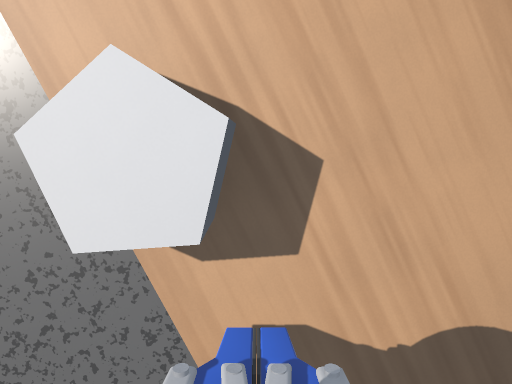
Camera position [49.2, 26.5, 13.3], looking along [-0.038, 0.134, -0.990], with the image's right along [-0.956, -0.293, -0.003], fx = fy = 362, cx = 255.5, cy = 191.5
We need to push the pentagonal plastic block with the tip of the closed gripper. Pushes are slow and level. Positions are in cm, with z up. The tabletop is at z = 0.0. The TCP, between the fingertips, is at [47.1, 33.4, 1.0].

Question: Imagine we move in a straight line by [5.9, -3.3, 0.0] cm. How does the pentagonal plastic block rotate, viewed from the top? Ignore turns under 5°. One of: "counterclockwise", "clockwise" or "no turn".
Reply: clockwise

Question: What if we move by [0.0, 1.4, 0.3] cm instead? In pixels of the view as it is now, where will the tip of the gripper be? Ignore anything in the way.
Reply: [245, 381]
